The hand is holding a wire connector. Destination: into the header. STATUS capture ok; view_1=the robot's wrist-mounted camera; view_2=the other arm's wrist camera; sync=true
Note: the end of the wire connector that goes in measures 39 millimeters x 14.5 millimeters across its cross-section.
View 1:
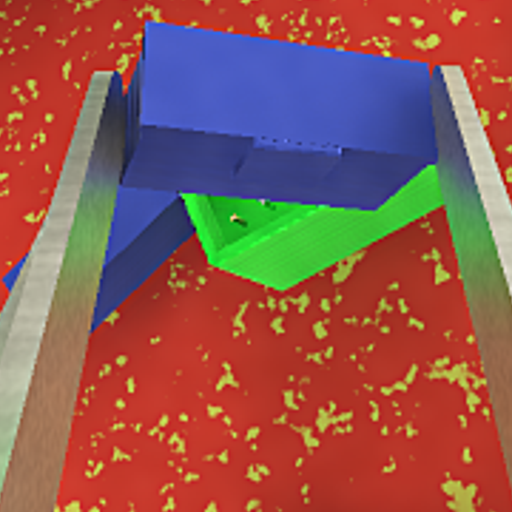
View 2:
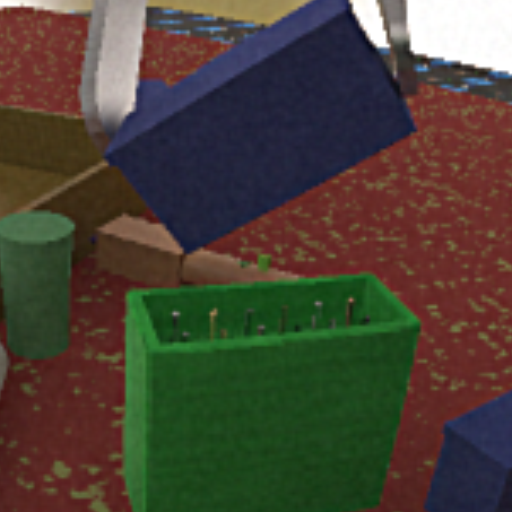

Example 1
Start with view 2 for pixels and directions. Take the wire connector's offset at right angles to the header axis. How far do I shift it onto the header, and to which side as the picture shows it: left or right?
1.4 mm to the left
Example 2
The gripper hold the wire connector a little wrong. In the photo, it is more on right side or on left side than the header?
Right side
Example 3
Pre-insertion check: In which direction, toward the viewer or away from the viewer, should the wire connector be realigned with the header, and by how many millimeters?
Toward the viewer, 4.5 mm
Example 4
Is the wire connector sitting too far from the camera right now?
Yes
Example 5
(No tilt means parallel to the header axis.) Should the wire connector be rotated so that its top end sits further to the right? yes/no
yes
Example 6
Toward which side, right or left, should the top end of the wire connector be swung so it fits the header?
right
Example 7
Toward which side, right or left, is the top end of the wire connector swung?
left
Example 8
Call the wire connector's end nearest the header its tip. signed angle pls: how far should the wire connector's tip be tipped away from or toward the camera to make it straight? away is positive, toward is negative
-11°
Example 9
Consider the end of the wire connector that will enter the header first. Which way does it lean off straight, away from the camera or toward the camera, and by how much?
Away from the camera, 11°
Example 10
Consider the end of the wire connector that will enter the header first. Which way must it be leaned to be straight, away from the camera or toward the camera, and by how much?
Toward the camera, 11°
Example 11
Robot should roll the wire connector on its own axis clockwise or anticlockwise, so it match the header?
anticlockwise
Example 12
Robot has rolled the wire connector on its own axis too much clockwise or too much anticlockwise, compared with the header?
clockwise
